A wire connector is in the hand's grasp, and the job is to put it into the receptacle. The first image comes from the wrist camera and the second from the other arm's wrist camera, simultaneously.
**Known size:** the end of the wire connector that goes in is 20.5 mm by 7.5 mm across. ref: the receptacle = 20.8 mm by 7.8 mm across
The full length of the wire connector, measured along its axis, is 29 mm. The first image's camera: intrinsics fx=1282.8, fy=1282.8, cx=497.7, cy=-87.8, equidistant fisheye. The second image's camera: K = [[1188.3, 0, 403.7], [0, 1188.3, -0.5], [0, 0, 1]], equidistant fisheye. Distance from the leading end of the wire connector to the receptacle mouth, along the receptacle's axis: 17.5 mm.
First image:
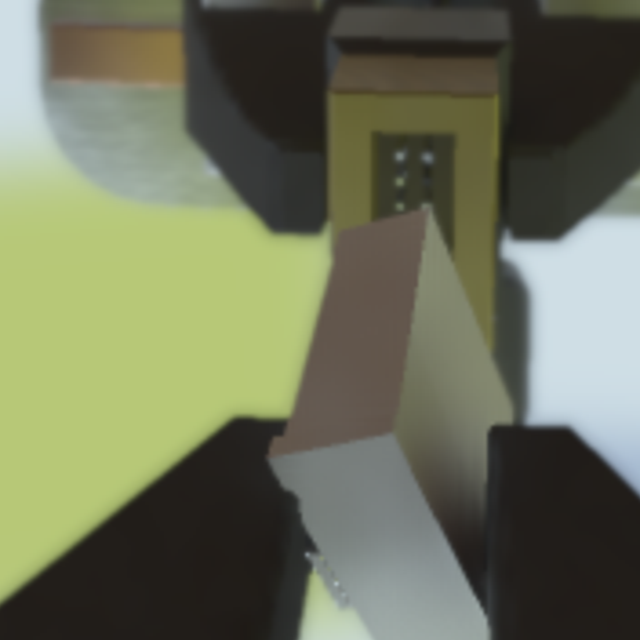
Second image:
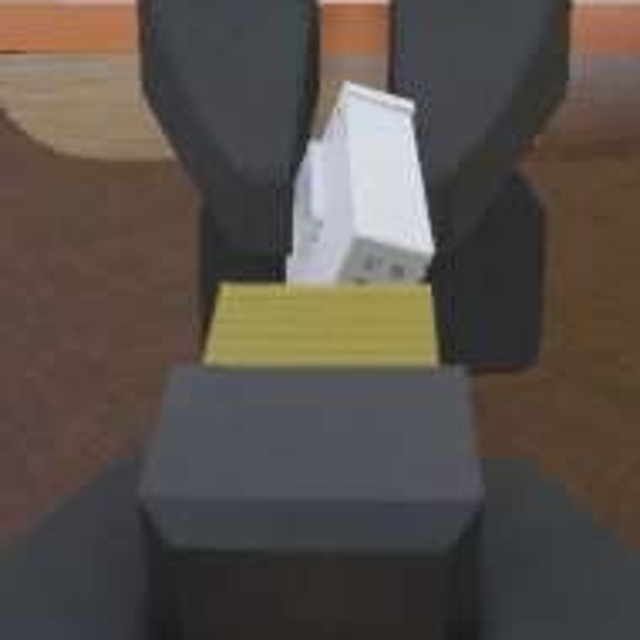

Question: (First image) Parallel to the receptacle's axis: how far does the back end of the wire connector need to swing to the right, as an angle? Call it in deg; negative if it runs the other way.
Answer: 2
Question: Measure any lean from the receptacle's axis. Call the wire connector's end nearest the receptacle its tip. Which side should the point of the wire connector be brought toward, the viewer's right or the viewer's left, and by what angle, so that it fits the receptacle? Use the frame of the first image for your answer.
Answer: The viewer's left, 2°
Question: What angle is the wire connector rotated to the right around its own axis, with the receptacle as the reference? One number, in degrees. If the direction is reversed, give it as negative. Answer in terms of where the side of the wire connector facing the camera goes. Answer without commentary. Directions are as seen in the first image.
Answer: -20
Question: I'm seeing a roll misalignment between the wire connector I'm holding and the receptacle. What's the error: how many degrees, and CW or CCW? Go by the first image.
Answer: 20° CCW
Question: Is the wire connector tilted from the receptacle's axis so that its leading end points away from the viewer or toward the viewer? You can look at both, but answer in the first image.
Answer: Toward
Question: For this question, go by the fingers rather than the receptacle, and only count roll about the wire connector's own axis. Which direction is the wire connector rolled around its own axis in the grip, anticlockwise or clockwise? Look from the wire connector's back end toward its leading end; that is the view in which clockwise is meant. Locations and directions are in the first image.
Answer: Anticlockwise
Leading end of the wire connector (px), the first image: (428, 320)
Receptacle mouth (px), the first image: (412, 237)
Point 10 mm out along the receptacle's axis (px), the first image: (407, 281)
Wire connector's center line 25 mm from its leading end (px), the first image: (400, 533)
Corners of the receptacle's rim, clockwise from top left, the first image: (370, 131), (455, 133), (452, 336), (371, 333)
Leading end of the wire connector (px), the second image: (356, 330)
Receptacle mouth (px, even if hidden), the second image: (329, 438)
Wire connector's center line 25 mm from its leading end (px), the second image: (347, 190)
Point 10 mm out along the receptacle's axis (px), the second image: (332, 372)
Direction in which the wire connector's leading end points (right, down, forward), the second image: [0.08, 0.38, -0.92]
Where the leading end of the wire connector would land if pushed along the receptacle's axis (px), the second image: (354, 437)
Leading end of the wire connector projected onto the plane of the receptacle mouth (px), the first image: (433, 238)
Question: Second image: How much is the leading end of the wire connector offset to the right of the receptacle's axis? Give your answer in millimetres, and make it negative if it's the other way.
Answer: 2.0
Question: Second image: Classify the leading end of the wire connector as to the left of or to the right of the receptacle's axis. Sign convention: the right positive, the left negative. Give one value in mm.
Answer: 2.0
